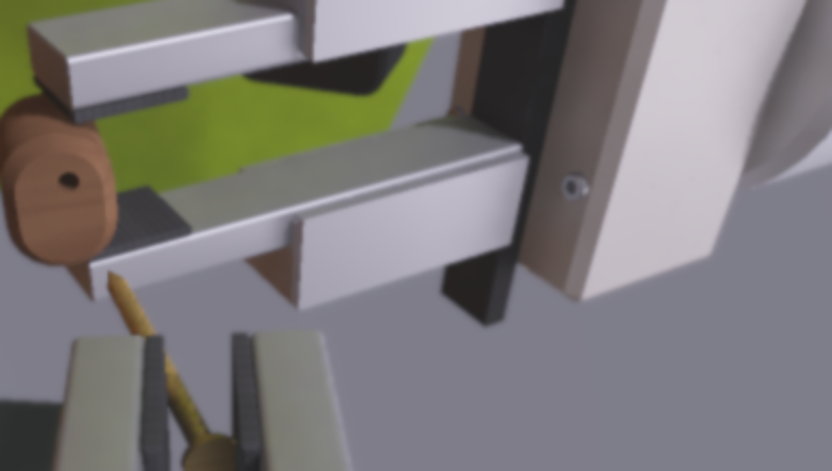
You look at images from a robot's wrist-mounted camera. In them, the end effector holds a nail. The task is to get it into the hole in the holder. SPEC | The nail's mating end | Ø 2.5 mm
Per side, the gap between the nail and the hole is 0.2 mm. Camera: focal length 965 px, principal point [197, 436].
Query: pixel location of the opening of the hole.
[68, 182]
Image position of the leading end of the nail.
[109, 271]
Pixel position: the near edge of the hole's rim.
[65, 172]
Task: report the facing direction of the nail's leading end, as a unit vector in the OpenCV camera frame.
[-0.31, -0.57, 0.76]
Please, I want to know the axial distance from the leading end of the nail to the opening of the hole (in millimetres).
18.7
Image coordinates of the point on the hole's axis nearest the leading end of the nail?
[88, 252]
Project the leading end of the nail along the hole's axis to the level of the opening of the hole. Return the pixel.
[87, 201]
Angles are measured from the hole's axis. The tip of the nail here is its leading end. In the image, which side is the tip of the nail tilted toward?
Left
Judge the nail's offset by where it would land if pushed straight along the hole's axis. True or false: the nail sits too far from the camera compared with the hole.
True
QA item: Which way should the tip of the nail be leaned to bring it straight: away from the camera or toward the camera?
The tip should be leaned 3° toward the camera.
